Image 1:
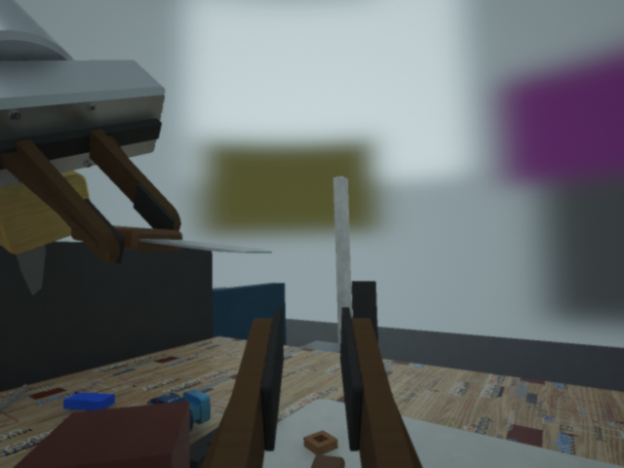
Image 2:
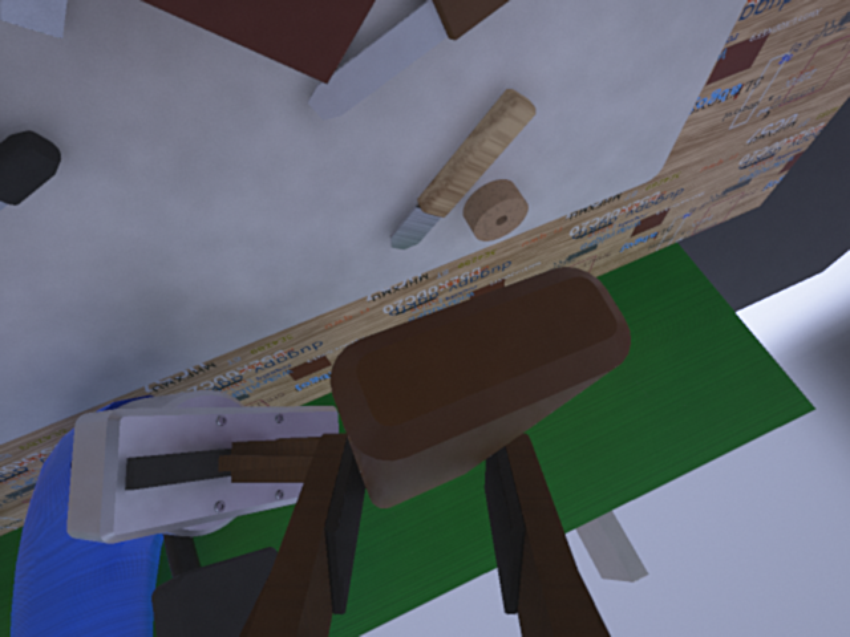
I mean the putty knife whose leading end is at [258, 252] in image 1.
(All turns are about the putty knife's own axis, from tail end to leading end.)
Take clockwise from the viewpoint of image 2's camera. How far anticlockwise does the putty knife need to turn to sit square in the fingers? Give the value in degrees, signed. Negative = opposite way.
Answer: -23

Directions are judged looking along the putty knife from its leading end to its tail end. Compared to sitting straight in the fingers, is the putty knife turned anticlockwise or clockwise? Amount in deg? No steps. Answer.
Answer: 23° clockwise

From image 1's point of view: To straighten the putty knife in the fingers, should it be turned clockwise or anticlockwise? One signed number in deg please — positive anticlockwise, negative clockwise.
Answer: 23

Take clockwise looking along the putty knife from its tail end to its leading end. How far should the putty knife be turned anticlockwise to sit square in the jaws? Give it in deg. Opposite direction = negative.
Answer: -23
